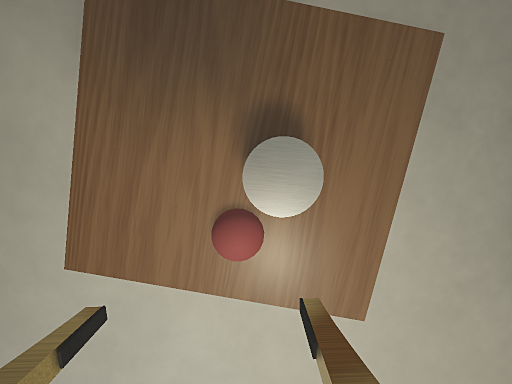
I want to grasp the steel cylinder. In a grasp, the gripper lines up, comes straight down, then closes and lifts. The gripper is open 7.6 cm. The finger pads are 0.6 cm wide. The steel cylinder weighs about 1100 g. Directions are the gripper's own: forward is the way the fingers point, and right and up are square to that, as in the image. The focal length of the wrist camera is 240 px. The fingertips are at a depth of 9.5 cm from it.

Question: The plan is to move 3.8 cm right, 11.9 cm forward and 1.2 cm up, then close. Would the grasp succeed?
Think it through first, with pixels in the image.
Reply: Open fingertips: [231, 211] and [318, 207]
Their height above the table: 2.2 cm
Way in: clear.
The fingers overlap it by 3.0 cm from their tips.
They meet a corner or a slope.
That's too steep for friction to hold.
Answer: No

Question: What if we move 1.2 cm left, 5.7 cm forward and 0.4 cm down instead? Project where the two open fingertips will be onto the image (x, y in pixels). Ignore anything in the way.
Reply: [143, 260] and [263, 255]

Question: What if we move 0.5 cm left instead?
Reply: [94, 312] and [287, 305]

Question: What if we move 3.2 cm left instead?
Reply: [25, 316] and [218, 308]

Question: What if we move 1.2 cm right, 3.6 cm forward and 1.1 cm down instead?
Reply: [171, 287] and [310, 282]
